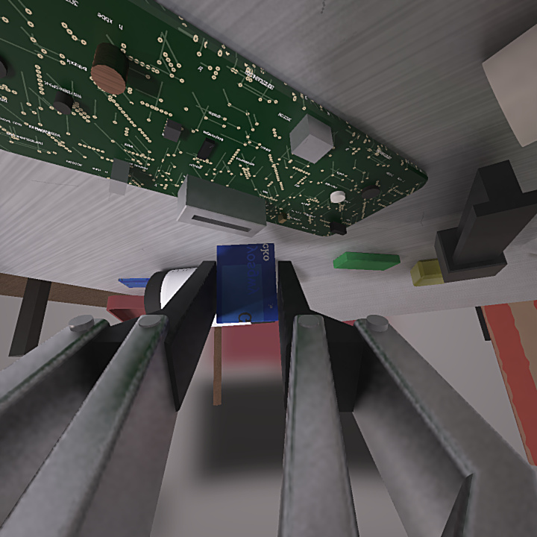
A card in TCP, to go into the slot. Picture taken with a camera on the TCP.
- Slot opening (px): (223, 224)
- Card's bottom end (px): (245, 244)
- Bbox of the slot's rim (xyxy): [191, 214, 251, 232]
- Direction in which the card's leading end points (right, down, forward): [-0.05, -0.97, 0.25]
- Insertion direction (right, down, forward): [-0.05, -0.95, 0.32]
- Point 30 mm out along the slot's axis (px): (222, 294)
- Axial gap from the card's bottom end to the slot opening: 8 mm
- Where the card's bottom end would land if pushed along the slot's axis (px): (245, 227)
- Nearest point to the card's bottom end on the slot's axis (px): (222, 242)
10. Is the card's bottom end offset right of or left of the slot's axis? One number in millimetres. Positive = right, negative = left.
9
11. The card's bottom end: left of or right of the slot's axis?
Right
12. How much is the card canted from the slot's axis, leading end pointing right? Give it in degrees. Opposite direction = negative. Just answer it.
0
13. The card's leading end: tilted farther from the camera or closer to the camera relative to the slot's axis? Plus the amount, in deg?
Closer, 4 degrees
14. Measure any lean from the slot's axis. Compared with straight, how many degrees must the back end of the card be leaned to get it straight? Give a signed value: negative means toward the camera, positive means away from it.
-4°
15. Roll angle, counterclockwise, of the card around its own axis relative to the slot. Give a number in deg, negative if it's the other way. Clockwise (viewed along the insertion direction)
33
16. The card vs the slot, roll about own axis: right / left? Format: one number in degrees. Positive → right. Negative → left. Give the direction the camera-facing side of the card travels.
-33
